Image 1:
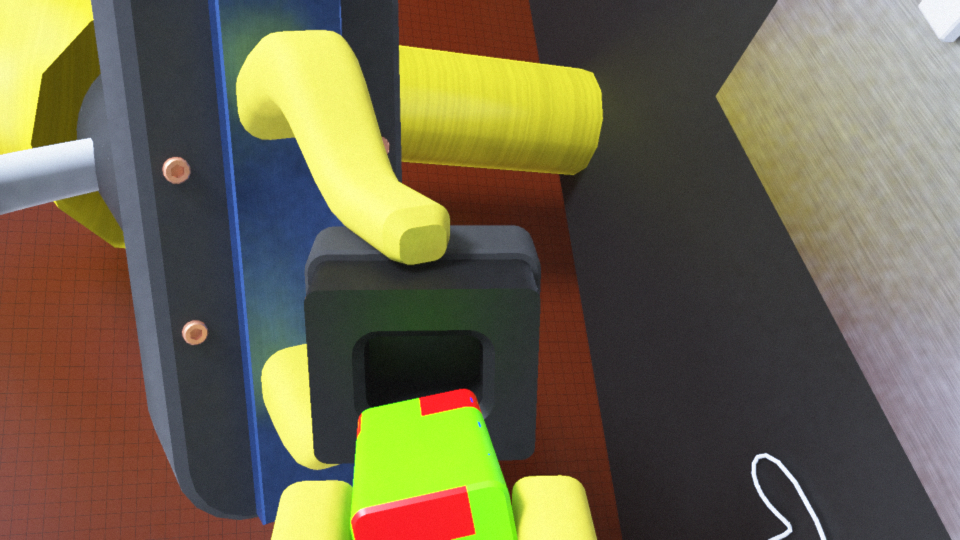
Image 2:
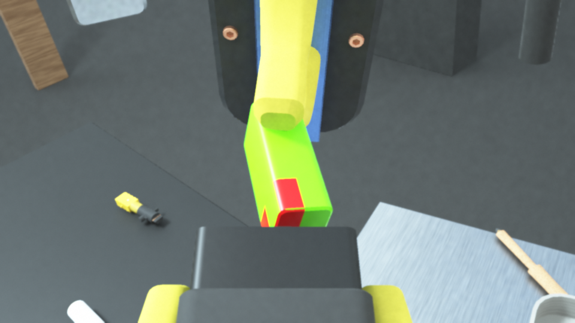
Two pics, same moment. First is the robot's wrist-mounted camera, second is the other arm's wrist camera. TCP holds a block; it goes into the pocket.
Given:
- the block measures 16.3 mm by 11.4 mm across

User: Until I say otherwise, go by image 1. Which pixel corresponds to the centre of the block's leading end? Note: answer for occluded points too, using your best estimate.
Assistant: [423, 436]

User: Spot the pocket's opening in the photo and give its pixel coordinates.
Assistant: [424, 379]

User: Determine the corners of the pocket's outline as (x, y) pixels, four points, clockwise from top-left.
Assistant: [362, 341], [484, 340], [483, 415], [365, 417]

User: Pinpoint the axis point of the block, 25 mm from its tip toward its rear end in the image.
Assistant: [433, 517]

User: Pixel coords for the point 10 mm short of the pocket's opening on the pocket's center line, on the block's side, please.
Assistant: [423, 414]

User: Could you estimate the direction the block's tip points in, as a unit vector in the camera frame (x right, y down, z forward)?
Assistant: [-0.11, -0.16, 0.98]

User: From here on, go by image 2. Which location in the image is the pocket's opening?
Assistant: [276, 269]

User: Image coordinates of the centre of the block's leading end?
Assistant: [299, 233]

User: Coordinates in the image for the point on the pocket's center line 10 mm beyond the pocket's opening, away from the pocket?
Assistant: [276, 224]

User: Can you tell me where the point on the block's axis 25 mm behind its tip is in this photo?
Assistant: [275, 144]

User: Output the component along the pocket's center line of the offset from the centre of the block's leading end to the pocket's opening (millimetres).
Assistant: 7.9 mm

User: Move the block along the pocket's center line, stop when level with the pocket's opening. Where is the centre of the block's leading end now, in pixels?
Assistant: [300, 268]

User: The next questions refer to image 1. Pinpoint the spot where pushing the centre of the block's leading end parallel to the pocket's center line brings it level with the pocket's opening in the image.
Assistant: [423, 407]

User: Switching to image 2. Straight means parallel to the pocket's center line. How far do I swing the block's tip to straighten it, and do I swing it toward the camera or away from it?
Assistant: 3°, away from the camera

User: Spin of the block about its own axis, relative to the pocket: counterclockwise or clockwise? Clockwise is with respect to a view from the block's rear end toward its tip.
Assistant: counterclockwise

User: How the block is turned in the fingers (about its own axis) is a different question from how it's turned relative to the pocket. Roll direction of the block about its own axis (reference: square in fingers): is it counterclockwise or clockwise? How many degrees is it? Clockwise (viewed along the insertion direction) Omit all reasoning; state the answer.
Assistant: counterclockwise, 11 deg

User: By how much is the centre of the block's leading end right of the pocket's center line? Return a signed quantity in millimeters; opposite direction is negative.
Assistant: +4.7

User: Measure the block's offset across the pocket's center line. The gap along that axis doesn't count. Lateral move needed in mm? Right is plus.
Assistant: -4.7 mm

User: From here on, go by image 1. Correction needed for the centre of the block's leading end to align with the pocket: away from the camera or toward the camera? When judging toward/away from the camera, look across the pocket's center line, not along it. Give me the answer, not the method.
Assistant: toward

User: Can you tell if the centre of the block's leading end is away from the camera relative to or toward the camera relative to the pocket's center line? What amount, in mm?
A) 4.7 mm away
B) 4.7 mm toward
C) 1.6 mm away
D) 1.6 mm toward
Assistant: A

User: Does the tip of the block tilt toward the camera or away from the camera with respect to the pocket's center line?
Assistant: away

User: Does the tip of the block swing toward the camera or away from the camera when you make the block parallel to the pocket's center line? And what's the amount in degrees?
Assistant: toward, 11 deg
